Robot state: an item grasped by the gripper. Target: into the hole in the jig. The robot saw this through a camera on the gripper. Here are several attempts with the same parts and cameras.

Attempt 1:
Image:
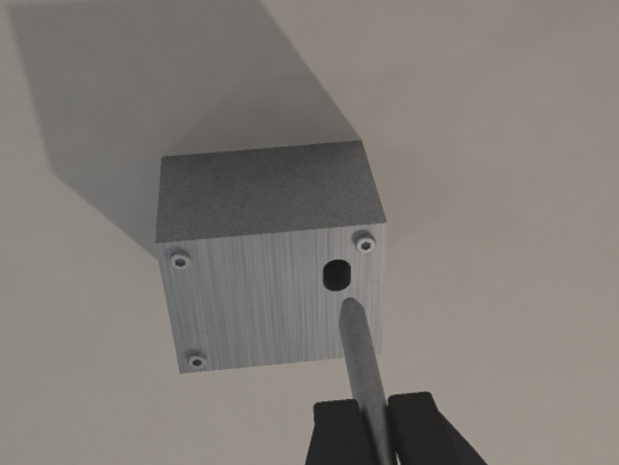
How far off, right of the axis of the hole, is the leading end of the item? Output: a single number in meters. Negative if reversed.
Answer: +0.0014

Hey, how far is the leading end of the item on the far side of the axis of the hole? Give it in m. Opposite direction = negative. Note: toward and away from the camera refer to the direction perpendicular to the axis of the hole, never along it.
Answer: -0.0020

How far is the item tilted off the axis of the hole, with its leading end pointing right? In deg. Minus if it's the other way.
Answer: 0

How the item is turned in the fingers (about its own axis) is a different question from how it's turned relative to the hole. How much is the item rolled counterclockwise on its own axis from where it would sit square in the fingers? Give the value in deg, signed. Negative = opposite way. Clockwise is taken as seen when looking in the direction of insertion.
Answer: -6
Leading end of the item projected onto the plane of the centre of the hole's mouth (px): (341, 268)
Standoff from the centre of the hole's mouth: 0.0139 m

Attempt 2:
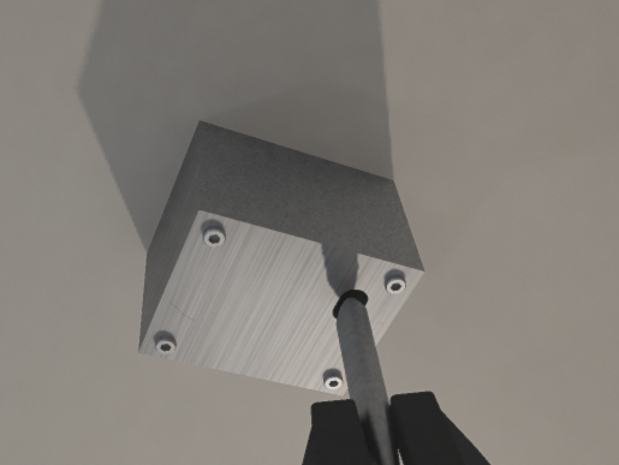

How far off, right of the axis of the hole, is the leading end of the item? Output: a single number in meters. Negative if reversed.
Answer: -0.0003

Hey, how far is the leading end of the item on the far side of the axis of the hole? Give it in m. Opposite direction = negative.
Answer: -0.0022

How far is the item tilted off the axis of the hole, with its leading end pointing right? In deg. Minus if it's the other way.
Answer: 0

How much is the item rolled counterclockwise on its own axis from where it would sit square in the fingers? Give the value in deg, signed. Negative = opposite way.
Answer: -25
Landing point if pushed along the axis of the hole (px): (347, 299)
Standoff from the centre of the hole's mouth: 0.0023 m

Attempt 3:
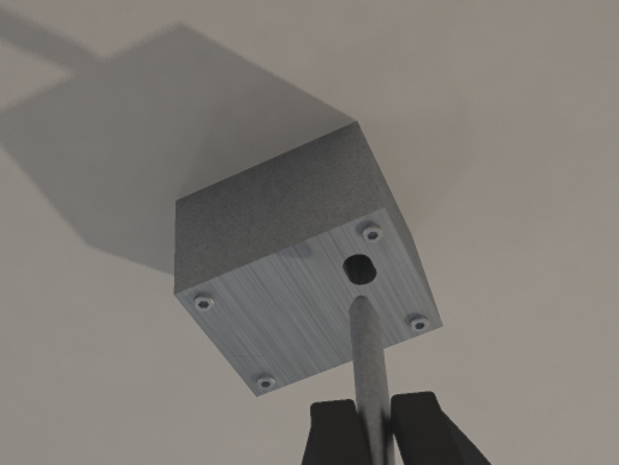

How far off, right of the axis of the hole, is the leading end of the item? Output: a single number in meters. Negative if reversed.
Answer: -0.0012

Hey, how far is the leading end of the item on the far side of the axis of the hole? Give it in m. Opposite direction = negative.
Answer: +0.0007

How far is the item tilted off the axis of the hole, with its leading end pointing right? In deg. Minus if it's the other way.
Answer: +6

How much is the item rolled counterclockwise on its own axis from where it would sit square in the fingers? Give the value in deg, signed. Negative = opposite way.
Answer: +25
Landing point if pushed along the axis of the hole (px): (355, 272)
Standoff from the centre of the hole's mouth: 0.0111 m

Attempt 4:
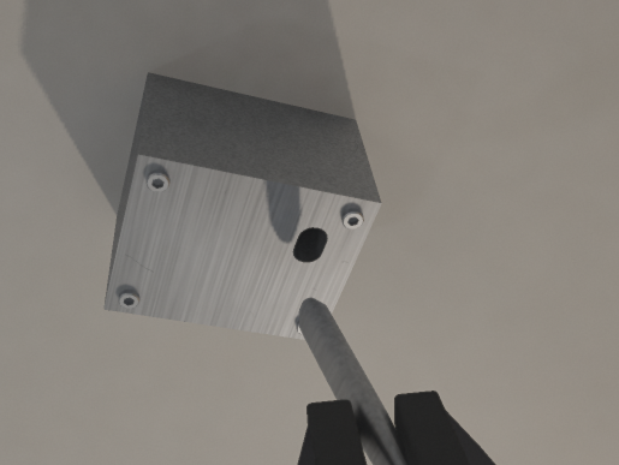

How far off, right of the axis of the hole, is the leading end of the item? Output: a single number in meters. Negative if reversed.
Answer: -0.0032

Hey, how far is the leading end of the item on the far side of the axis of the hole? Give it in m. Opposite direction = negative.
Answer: +0.0099

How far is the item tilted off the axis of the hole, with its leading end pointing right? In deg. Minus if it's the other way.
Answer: -15

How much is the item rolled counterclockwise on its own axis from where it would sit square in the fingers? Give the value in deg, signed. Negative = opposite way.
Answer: -20
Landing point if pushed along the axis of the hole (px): (302, 277)
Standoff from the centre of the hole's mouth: 0.0106 m

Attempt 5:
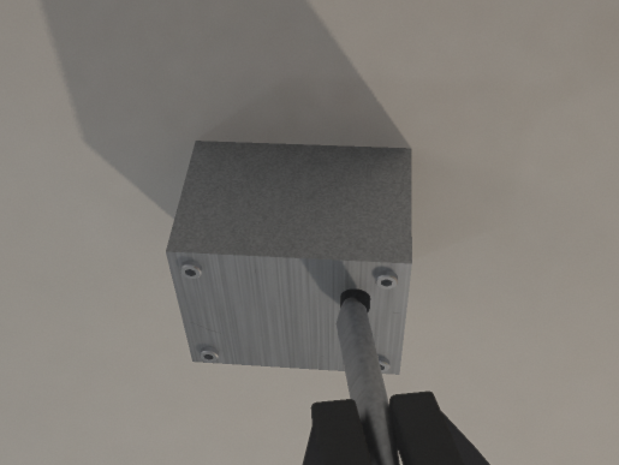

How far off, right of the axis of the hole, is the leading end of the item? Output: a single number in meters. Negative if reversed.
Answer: -0.0015

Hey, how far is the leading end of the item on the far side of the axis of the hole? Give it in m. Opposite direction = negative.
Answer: +0.0004

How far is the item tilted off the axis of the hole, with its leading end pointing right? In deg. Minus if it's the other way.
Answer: -11

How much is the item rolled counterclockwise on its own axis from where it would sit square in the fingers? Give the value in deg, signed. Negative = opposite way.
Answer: -23
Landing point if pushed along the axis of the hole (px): (349, 303)
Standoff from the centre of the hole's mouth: 0.0009 m

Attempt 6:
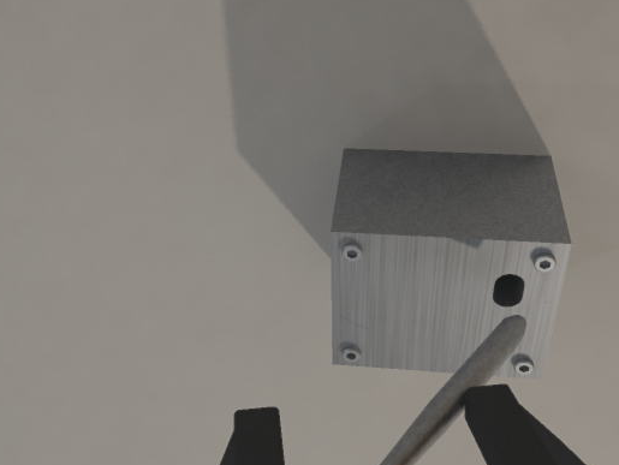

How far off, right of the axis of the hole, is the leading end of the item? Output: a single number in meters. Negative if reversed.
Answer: +0.0013

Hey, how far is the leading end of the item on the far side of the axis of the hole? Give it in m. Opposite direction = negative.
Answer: -0.0007

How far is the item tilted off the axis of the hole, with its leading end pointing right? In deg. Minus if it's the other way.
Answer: +31

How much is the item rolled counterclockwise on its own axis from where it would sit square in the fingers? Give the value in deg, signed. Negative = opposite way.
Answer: -14
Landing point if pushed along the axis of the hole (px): (513, 288)
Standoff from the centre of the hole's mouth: 0.0128 m

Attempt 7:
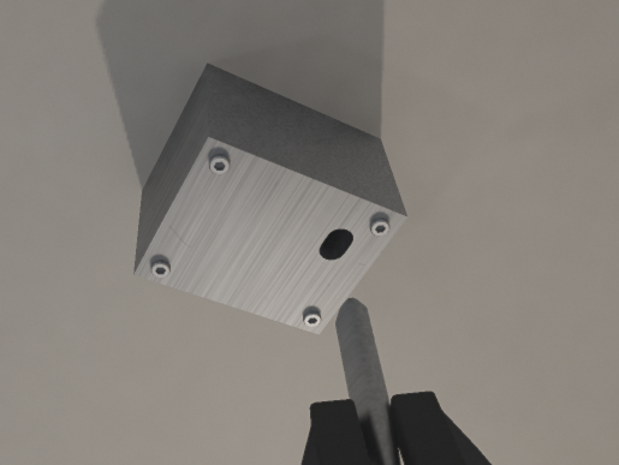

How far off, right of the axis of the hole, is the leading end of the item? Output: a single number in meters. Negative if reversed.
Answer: -0.0001

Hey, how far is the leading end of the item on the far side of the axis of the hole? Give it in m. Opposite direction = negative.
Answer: +0.0004

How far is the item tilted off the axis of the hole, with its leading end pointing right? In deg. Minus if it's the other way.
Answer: 0

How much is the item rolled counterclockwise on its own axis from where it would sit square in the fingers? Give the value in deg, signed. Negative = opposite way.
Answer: -31
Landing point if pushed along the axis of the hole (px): (335, 245)
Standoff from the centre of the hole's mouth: 0.0234 m
